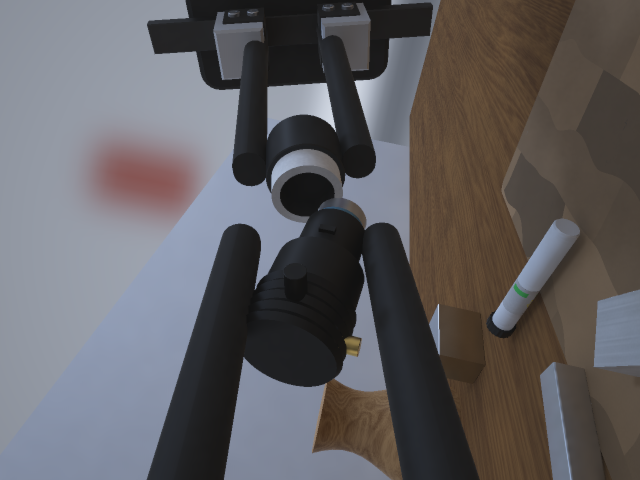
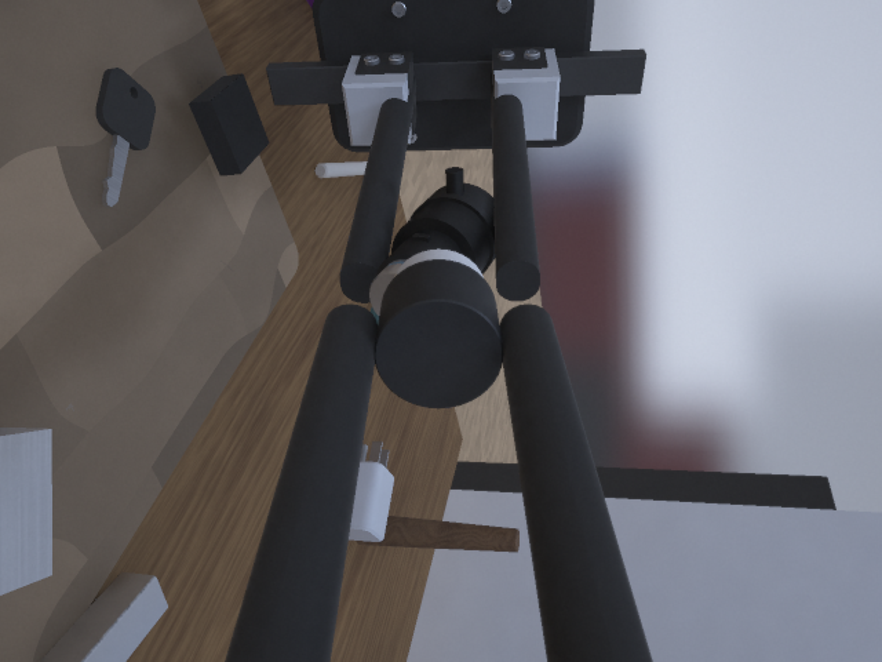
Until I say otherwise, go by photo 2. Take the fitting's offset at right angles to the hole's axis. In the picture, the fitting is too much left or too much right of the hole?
Too much left
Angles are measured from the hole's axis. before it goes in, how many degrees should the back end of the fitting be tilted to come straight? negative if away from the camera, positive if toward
-2.6°
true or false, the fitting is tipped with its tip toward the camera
false
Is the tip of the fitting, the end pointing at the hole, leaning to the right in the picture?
No
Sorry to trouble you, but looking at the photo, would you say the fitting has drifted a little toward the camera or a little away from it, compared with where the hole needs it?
away
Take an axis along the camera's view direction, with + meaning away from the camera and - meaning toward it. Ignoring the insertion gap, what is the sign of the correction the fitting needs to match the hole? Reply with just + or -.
-
